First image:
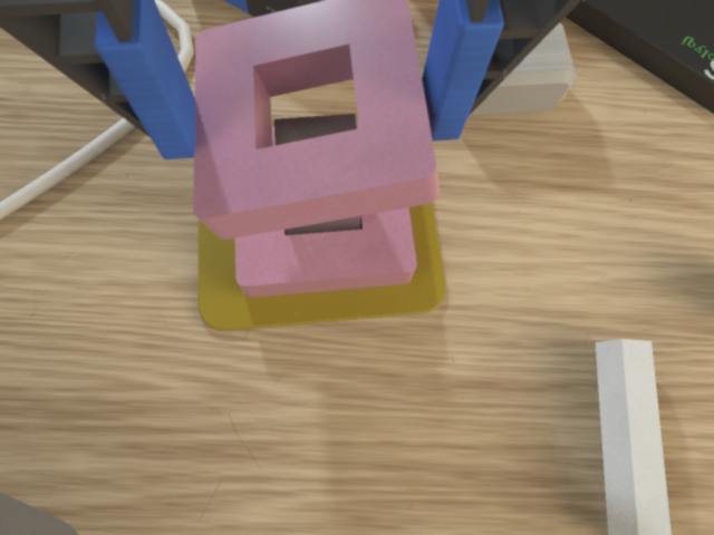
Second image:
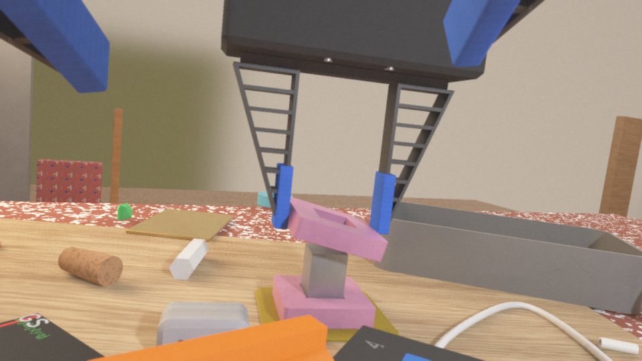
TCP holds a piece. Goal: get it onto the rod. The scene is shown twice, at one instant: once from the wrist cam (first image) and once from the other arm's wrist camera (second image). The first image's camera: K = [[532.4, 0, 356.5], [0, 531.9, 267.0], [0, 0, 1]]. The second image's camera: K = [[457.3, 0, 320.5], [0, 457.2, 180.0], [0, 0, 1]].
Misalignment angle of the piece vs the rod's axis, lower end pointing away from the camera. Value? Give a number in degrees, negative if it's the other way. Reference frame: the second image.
-1.1
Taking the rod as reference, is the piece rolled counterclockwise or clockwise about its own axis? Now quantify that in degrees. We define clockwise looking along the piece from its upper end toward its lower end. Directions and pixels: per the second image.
0.0°
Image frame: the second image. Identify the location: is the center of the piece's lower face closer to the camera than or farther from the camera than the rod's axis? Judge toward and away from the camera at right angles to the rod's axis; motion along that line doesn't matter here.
closer
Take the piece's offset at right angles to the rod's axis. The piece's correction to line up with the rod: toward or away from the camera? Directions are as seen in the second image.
Away
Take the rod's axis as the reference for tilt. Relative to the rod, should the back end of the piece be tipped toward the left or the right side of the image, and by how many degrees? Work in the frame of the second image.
Toward the left side, 13.2 degrees
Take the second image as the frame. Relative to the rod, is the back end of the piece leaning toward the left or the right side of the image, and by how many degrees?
Toward the right side, 13.2 degrees
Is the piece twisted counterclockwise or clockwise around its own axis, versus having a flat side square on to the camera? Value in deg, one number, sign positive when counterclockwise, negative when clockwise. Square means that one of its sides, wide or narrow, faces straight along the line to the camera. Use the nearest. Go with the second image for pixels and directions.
18.0
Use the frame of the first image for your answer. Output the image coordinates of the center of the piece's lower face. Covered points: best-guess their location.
[317, 126]
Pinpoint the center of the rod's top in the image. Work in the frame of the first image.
[317, 151]
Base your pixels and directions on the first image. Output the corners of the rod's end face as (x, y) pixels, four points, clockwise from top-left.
[273, 118], [355, 113], [363, 186], [277, 192]
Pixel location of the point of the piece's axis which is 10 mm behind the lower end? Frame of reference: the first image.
[305, 100]
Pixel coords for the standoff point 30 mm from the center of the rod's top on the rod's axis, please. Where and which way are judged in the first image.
[312, 73]
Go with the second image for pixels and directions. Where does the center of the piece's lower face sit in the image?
[327, 236]
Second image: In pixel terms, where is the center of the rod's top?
[326, 248]
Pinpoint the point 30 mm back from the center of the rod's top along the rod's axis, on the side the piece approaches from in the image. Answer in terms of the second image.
[331, 199]
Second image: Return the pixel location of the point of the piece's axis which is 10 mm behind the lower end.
[333, 220]
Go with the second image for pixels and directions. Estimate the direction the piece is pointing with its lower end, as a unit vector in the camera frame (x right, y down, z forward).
[-0.33, 0.94, 0.11]
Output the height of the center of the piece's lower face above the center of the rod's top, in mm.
8.3
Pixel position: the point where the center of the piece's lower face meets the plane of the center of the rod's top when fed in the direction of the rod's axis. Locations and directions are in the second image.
[326, 249]
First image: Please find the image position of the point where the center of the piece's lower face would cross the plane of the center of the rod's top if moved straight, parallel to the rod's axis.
[318, 144]
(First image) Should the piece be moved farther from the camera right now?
No
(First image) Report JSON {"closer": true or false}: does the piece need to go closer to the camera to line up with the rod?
{"closer": true}
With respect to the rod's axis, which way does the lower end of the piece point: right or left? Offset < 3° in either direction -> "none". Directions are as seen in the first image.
right
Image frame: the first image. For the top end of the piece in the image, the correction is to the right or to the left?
right
